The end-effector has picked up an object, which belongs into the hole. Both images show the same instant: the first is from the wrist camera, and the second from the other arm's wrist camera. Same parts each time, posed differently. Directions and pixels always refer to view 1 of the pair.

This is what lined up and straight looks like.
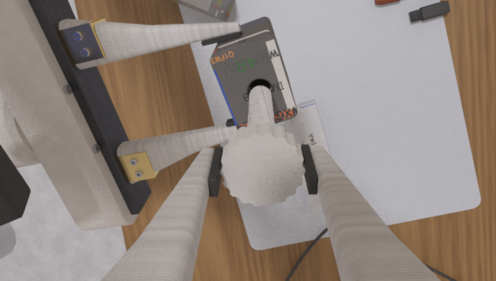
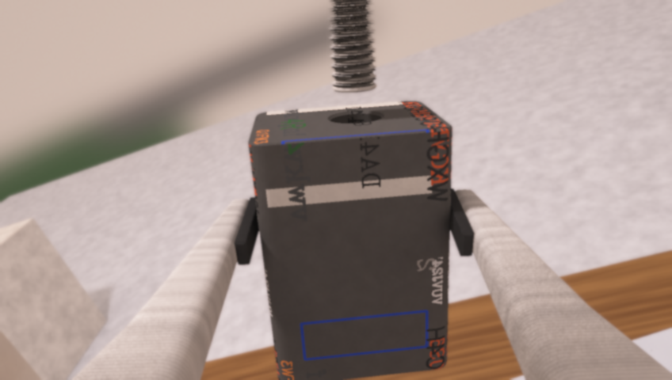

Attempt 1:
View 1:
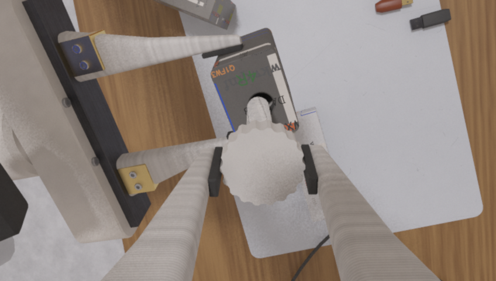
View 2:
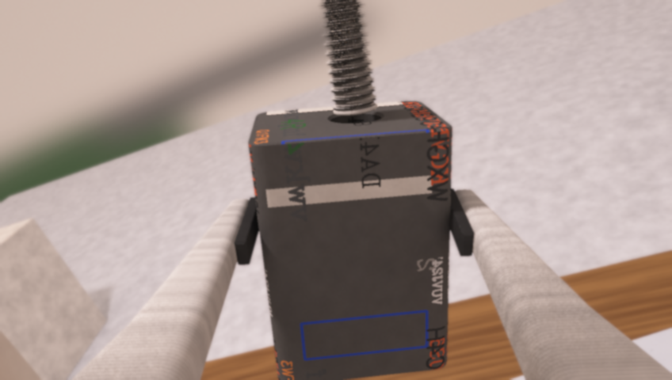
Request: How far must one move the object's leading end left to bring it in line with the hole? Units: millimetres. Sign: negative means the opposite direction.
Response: -1.6
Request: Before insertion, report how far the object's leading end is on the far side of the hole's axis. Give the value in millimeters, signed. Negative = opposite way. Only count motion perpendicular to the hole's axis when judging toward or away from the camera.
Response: 0.3
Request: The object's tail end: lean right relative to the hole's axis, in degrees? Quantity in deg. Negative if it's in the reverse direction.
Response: 1
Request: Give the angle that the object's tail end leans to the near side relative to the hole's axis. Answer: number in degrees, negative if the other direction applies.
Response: 5
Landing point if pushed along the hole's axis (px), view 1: (258,106)

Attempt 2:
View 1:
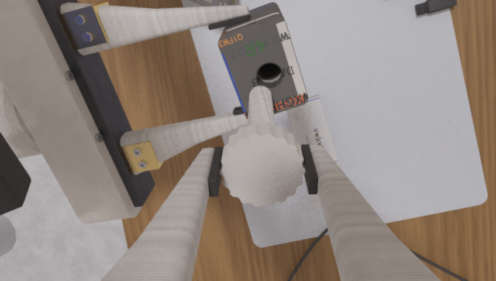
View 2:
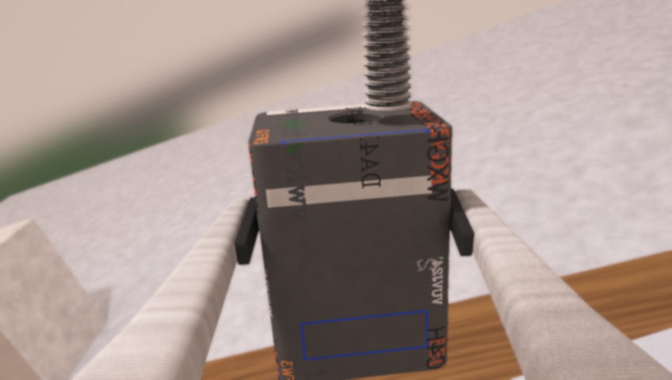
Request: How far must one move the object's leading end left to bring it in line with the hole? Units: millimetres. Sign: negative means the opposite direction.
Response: -4.7
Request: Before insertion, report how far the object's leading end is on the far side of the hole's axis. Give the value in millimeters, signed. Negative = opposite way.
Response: 7.6
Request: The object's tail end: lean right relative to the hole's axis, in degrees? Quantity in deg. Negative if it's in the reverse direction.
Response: 0
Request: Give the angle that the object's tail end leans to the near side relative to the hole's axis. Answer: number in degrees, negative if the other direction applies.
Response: 0
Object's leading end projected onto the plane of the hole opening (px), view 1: (260,93)

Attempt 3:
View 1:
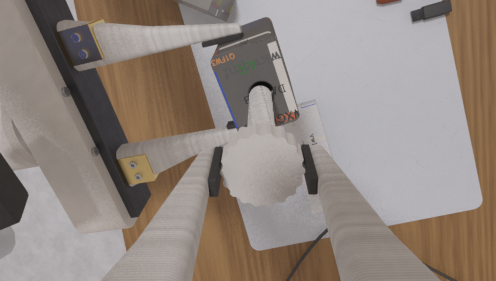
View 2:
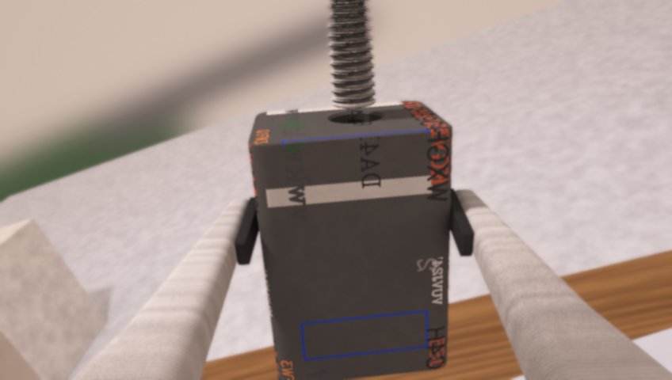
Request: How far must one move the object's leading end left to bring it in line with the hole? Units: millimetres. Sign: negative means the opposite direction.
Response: -0.6
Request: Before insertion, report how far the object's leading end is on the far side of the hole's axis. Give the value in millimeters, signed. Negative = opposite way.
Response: -0.2
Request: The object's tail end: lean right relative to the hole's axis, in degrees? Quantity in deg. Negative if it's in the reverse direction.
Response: 0
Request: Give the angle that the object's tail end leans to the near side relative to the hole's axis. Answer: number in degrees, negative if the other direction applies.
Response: 0
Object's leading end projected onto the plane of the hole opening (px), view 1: (260,93)

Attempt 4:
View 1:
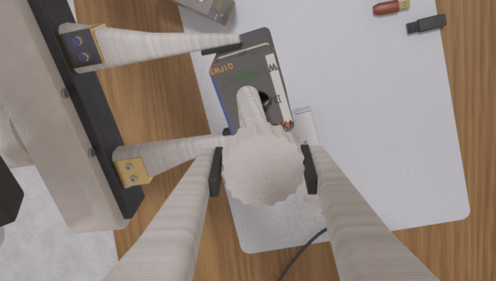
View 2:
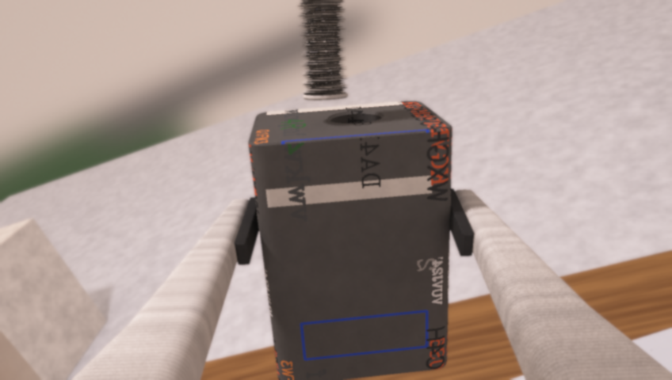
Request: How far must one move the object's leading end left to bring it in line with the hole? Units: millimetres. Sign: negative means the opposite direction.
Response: -4.7
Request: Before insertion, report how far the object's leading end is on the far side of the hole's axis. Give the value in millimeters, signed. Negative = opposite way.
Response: -5.3
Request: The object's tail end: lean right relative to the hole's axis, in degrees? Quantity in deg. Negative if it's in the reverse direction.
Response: 5
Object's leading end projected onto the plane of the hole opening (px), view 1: (247,92)
